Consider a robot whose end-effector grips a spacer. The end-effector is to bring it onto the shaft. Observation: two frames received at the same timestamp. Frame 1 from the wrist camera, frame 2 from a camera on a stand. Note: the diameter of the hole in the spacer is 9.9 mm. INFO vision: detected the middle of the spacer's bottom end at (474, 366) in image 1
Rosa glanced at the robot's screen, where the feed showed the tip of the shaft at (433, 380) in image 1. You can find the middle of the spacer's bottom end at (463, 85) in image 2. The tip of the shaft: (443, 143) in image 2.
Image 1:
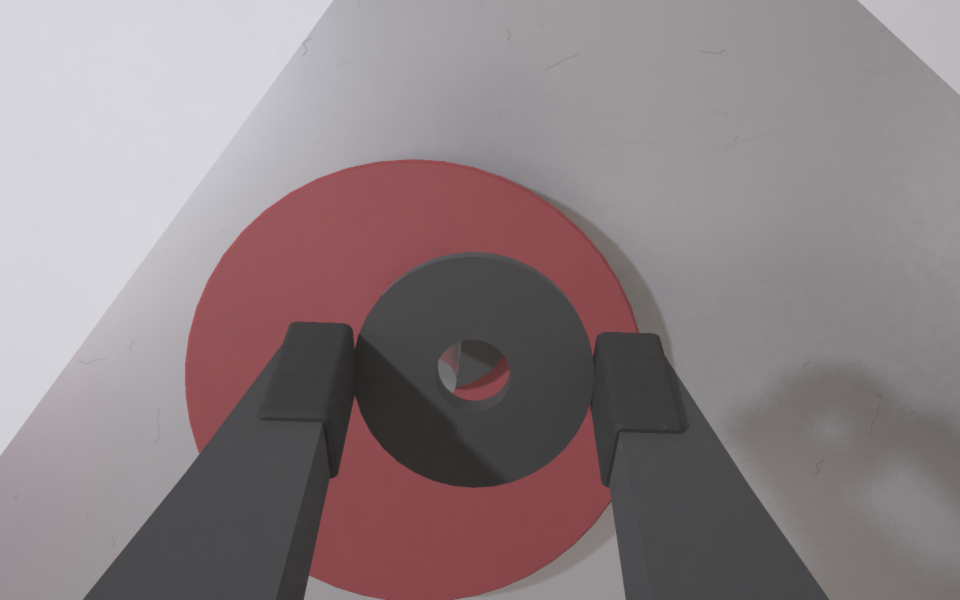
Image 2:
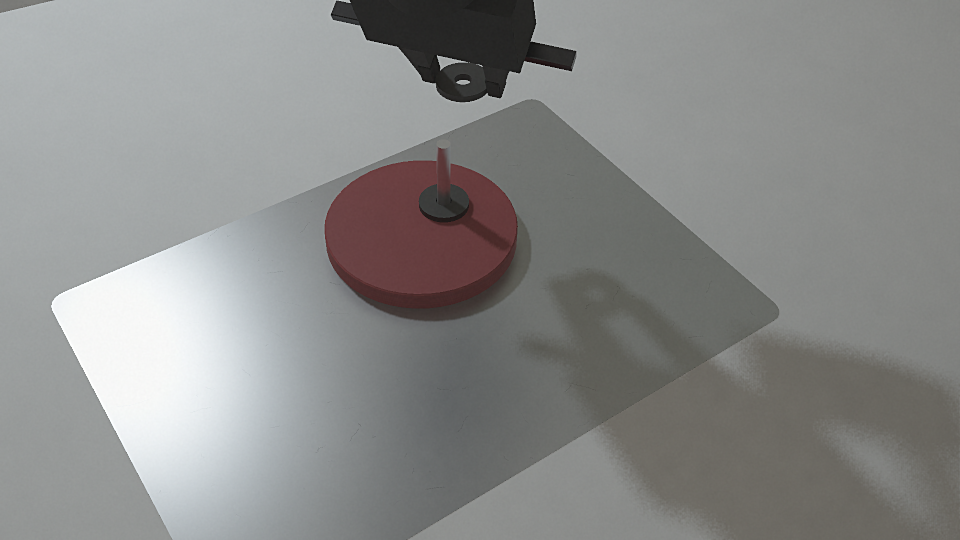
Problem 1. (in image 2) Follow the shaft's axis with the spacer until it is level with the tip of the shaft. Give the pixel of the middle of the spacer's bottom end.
(462, 133)
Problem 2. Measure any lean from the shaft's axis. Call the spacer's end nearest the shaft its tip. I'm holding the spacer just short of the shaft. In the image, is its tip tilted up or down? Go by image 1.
Up
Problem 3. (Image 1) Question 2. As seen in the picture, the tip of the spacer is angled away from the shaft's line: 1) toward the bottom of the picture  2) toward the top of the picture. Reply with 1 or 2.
2
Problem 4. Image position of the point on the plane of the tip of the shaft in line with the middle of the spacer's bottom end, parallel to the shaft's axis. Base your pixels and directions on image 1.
(477, 312)
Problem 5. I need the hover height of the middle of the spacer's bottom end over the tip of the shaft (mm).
35.3 mm
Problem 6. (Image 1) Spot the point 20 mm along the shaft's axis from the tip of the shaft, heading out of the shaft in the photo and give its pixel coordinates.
(424, 417)
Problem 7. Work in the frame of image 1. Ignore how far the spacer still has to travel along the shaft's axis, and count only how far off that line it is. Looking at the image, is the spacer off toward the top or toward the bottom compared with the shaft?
It's off toward the top of the image.
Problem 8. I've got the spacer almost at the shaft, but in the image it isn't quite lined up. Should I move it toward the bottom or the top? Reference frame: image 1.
bottom
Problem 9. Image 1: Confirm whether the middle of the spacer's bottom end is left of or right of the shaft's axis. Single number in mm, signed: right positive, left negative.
8.1
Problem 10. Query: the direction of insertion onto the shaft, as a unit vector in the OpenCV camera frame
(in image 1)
[0.01, -0.19, 0.98]
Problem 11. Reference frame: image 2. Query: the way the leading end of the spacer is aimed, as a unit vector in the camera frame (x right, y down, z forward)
[0.01, 0.67, 0.75]
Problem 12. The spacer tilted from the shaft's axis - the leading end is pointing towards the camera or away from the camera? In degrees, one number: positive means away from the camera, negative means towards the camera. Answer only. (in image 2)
1
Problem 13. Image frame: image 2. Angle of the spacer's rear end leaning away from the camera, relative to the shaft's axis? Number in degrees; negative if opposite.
-1
